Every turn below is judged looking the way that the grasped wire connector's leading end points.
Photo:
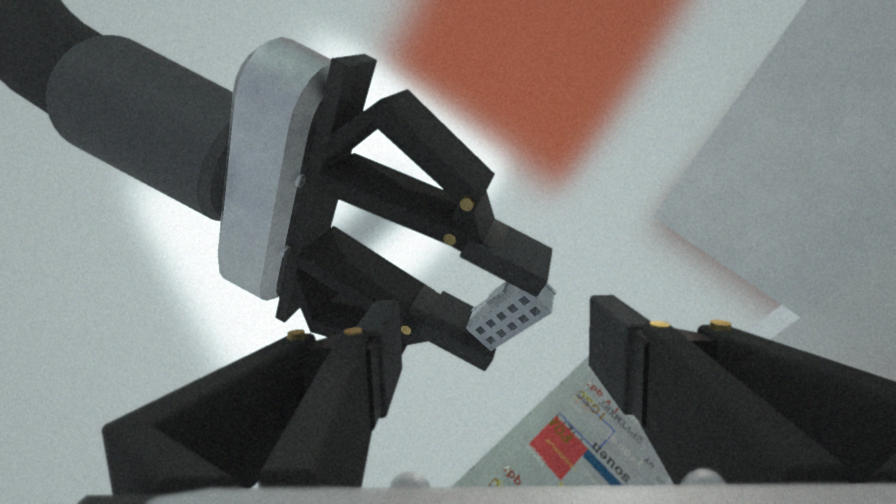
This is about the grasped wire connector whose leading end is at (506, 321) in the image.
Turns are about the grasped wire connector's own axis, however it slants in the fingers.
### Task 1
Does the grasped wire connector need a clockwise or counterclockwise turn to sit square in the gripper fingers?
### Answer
clockwise
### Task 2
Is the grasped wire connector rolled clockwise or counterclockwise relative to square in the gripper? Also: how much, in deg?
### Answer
counterclockwise, 19 deg
